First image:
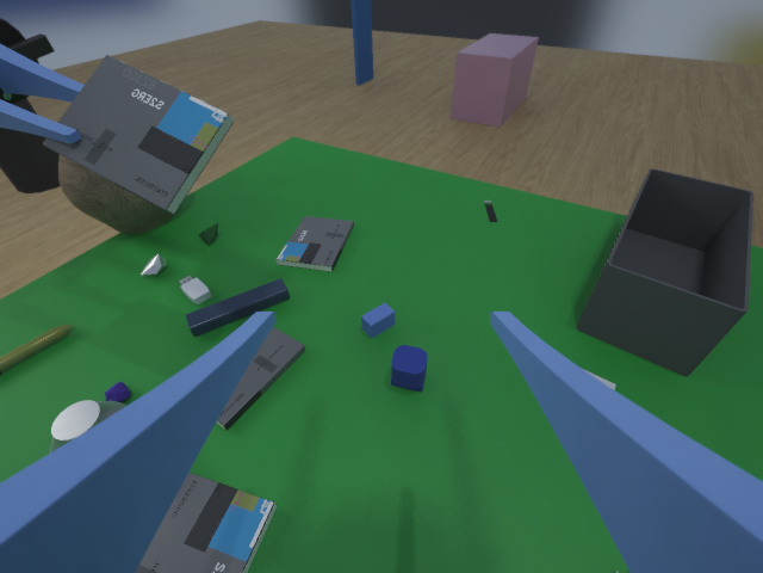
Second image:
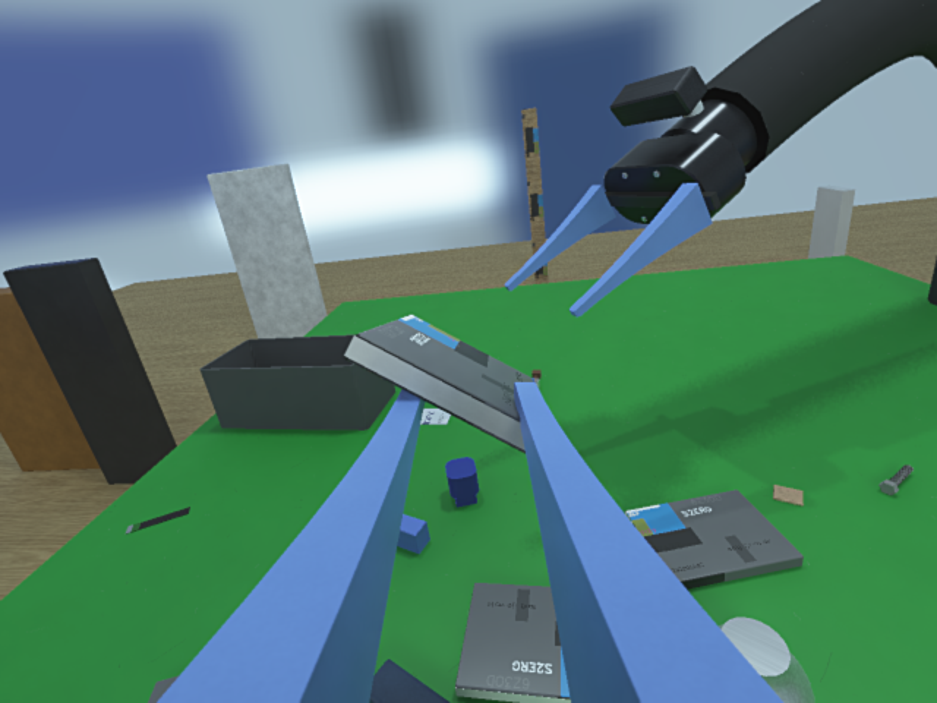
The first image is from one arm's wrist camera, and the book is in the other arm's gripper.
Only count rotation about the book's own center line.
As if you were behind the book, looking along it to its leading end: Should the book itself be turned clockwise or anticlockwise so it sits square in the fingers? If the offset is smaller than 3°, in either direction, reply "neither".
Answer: anticlockwise

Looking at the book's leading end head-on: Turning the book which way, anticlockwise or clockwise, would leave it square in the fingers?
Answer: clockwise

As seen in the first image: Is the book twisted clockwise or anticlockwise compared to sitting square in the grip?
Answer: anticlockwise

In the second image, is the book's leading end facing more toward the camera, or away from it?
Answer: away
